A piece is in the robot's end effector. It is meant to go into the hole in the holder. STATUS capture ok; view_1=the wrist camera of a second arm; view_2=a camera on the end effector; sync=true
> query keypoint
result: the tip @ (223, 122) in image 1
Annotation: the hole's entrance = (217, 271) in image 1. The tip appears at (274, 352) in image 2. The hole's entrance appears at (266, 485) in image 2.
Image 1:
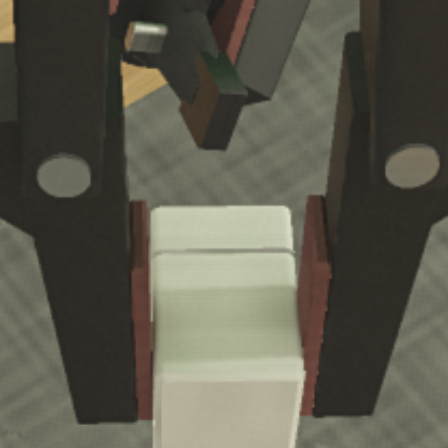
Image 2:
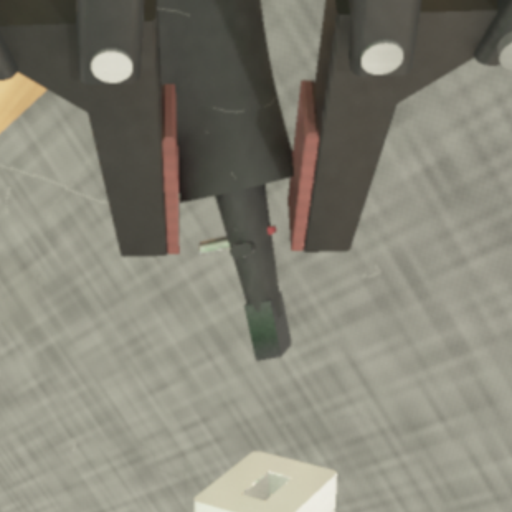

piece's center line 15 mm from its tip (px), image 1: (186, 50)
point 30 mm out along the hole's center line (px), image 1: (207, 94)
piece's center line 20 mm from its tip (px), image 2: (246, 218)
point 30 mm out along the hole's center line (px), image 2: (269, 305)
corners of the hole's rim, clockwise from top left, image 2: (241, 493), (268, 471), (290, 477), (264, 500)
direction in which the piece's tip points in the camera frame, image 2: [0.23, 0.95, 0.23]
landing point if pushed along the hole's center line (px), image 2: (272, 491)
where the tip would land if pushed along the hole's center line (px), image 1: (232, 262)
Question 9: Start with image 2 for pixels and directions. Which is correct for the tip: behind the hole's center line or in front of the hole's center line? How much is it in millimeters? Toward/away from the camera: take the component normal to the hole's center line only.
1.9 mm in front
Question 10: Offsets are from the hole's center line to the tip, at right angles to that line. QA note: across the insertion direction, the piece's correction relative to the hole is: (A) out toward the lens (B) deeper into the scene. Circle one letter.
B
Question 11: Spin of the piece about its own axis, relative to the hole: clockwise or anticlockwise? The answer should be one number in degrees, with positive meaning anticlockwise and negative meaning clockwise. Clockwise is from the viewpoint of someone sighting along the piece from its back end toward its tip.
18
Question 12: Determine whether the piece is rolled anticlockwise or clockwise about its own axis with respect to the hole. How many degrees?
18° anticlockwise
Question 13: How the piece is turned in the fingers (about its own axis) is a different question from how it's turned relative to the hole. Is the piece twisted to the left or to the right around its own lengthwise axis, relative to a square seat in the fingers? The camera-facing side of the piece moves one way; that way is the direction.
left
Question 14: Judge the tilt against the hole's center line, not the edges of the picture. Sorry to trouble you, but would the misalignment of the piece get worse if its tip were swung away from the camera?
No
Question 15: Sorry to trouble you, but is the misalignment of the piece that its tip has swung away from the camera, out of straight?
No
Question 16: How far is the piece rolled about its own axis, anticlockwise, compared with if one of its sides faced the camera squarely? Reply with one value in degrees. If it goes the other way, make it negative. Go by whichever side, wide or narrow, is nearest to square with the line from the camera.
-14
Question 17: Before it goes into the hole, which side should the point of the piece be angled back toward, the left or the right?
It should be angled back toward the left.
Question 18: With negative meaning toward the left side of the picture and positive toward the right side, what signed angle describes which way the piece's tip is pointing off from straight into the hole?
+12°
